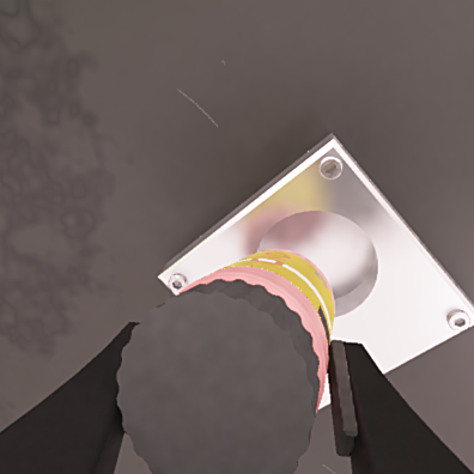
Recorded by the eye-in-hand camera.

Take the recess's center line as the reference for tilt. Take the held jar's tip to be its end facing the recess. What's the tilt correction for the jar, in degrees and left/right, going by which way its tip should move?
6° left
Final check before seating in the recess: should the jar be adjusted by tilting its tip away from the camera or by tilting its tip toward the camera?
It should be adjusted by tilting its tip 20° toward the camera.
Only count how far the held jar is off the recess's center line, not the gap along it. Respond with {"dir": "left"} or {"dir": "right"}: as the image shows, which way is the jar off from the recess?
{"dir": "left"}
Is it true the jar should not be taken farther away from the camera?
Yes
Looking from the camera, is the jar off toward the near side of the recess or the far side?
Far side
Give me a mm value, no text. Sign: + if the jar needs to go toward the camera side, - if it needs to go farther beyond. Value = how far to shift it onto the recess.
4
